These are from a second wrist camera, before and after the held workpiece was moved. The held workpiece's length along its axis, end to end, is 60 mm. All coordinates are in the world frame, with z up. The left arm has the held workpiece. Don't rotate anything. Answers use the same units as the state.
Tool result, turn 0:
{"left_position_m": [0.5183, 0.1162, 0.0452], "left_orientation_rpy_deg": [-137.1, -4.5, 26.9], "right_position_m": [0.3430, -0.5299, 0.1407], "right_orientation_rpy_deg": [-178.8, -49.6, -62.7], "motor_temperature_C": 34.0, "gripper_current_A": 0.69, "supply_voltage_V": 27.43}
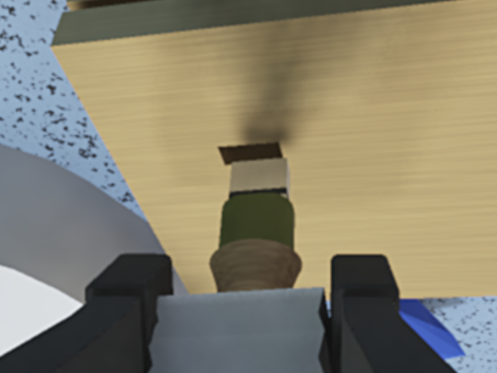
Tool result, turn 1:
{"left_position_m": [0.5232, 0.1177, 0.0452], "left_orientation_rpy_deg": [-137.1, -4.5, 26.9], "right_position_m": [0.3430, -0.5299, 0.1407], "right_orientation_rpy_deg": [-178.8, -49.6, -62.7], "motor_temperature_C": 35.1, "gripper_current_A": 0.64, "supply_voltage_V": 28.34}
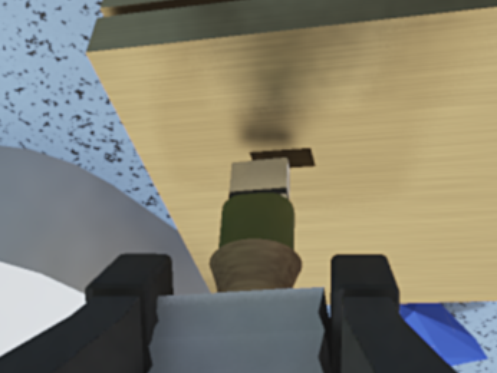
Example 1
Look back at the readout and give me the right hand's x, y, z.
[0.3430, -0.5299, 0.1407]

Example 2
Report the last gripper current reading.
0.64 A

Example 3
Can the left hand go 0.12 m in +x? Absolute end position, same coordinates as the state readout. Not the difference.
[0.6432, 0.1177, 0.0452]

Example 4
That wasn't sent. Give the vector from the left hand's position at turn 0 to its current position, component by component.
[0.0049, 0.0015, 0.0000]
